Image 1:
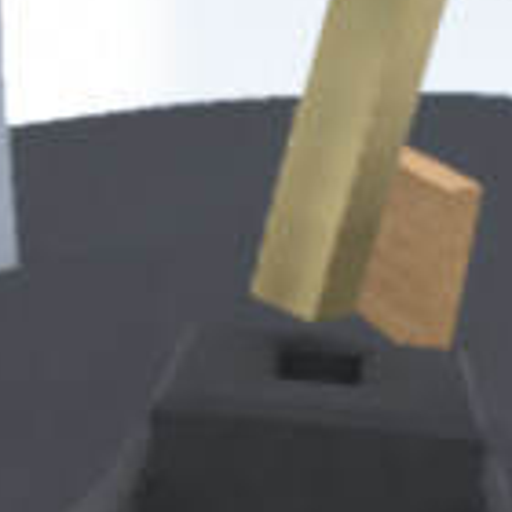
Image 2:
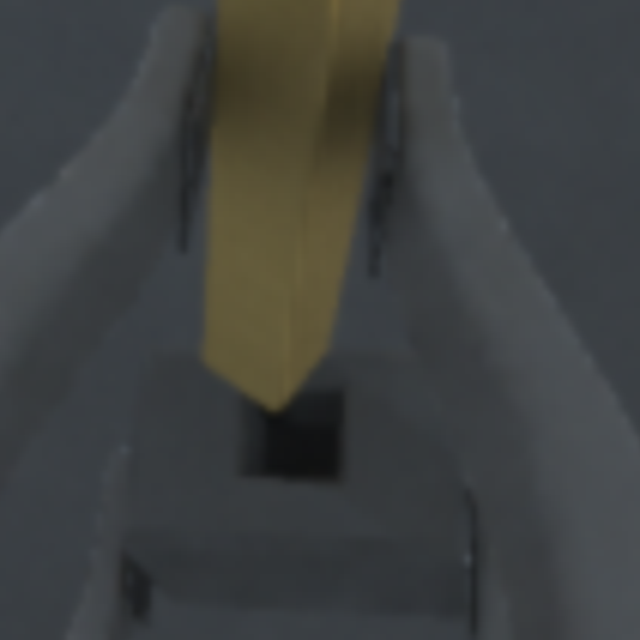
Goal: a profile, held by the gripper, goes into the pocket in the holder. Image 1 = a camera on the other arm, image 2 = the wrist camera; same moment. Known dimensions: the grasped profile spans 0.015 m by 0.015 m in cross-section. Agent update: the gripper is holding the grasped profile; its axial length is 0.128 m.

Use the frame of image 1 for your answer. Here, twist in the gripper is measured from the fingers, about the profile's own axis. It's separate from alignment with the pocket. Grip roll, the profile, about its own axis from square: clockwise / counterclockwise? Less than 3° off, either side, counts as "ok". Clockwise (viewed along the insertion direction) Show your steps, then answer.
Across its tip, its midline runs from (270, 290) to (335, 318)
Square in the fingers, that would run from (263, 293) to (341, 314)
So it's rolled about 29° clockwise
Answer: clockwise
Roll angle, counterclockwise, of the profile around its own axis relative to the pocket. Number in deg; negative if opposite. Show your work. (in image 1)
Across its tip, its midline runs from (270, 290) to (335, 318)
Matched to the pocket, that would run from (263, 293) to (341, 314)
So it's rolled about 31° clockwise
Answer: -31
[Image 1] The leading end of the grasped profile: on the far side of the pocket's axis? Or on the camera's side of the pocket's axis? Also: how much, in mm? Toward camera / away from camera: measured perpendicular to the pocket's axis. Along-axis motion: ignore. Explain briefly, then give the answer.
Image 1: tip at (302, 303), pocket at (321, 361)
Image 2: tip at (265, 353), pocket at (293, 430)
Let g be the gap along the axis, d the offset away from image 1's camera, and s the offset to the right in image 1
s ≈ -4.3 mm
In image 1 it looks 10.6 mm out along the axis: 0.92 g + 0.4 d + 0.01 s = 10.6
In image 2 it looks 13.1 mm out along the axis: 0.34 g + 0.88 d - 0.34 s = 13.1
Solving: g = 7.0 mm, d = 10.5 mm
Answer: far side, 10.5 mm
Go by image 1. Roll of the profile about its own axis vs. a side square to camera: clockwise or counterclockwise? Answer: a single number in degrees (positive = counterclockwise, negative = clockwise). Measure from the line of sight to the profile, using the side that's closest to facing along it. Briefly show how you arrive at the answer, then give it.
Across its tip, its midline runs from (270, 290) to (335, 318)
Square to the camera, that would run from (263, 293) to (341, 314)
So it's rolled about 29° clockwise
Answer: -29
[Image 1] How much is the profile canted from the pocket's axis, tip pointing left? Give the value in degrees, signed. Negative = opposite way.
+10
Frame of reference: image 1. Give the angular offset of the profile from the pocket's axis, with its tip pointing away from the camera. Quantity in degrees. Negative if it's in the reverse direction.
-4
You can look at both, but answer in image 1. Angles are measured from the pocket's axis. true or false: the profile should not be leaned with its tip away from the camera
false
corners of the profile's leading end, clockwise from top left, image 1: (247, 293), (292, 287), (355, 314), (314, 322)
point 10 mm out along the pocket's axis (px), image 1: (325, 310)
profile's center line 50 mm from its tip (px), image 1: (375, 45)
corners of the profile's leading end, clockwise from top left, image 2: (255, 295), (330, 345), (276, 414), (200, 361)
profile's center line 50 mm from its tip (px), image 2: (286, 188)
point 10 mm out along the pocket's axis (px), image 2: (286, 410)
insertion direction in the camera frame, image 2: [0.14, 0.42, 0.89]
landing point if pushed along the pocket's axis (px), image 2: (271, 369)
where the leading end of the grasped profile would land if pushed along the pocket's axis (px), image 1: (299, 338)
